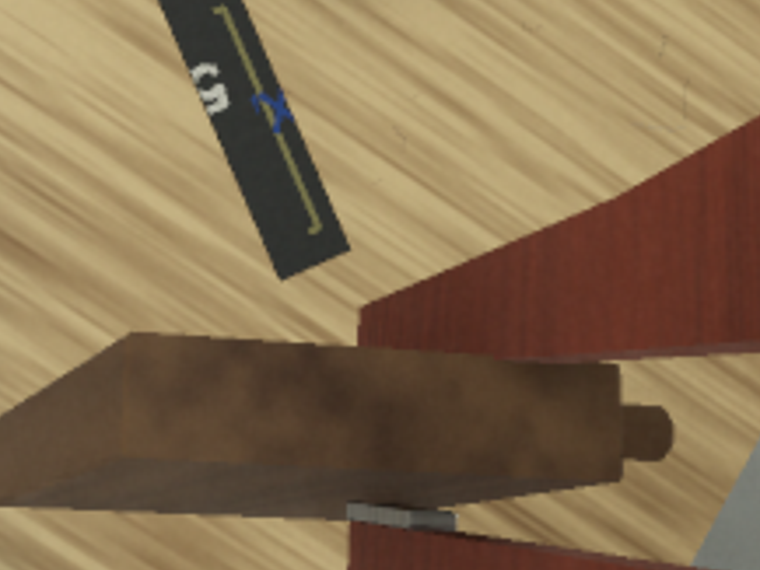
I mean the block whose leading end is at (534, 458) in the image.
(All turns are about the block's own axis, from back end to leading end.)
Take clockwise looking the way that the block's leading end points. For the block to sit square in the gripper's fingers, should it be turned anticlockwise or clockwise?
clockwise
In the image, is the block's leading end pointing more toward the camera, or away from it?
away
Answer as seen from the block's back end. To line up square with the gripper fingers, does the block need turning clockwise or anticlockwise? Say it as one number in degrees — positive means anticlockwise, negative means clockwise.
-6
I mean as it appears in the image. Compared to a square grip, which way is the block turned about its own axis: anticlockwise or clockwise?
anticlockwise
